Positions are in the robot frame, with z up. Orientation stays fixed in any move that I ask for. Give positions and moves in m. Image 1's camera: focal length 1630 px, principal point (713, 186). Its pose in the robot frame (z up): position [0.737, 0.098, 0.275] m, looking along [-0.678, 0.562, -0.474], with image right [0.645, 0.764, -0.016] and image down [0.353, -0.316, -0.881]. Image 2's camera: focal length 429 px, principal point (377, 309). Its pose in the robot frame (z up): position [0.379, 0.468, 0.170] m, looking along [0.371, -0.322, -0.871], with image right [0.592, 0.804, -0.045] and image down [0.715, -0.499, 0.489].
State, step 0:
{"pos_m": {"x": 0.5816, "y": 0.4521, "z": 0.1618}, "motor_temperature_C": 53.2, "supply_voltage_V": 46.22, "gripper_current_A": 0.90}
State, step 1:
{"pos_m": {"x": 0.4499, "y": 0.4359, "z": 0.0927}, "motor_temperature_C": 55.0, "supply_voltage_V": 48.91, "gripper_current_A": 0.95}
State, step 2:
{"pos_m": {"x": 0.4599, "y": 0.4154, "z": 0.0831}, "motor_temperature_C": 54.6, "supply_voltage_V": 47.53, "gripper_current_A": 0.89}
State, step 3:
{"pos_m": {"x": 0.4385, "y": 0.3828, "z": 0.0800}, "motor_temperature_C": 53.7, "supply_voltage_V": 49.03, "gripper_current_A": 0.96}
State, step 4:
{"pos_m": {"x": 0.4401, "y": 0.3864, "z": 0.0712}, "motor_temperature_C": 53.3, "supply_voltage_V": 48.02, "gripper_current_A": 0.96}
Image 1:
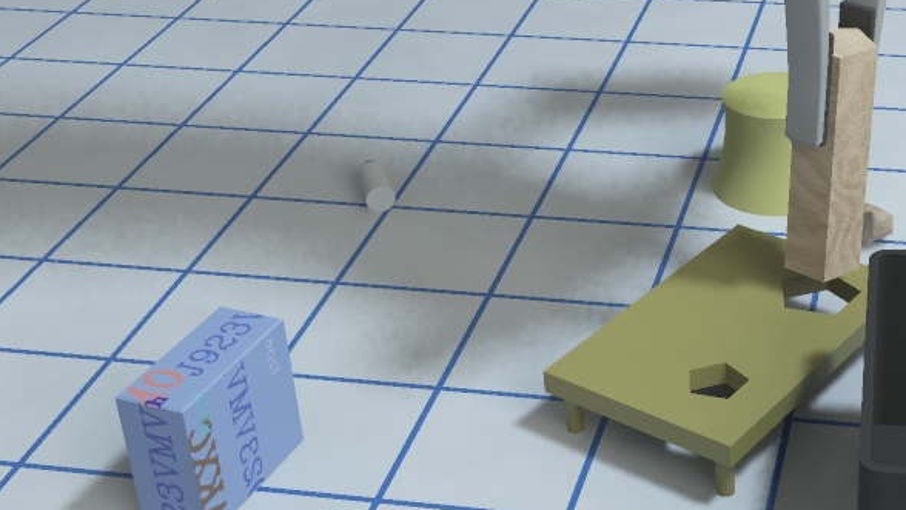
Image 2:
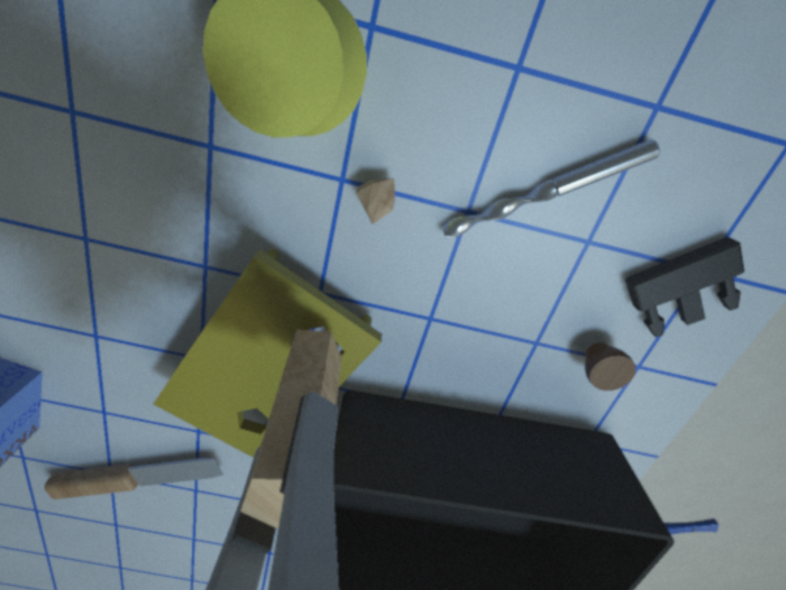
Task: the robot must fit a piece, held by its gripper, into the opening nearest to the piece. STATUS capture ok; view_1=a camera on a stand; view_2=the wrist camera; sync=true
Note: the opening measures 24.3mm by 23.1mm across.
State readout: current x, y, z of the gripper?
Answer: {"x": 0.4401, "y": 0.3864, "z": 0.0712}
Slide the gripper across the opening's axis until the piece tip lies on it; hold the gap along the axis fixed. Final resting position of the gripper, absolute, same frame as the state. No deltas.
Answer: {"x": 0.4436, "y": 0.3821, "z": 0.0712}
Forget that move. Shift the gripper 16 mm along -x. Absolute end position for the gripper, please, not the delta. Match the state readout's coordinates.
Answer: {"x": 0.4241, "y": 0.3864, "z": 0.0712}
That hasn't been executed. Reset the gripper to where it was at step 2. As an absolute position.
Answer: {"x": 0.4599, "y": 0.4154, "z": 0.0831}
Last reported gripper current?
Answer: 0.96 A
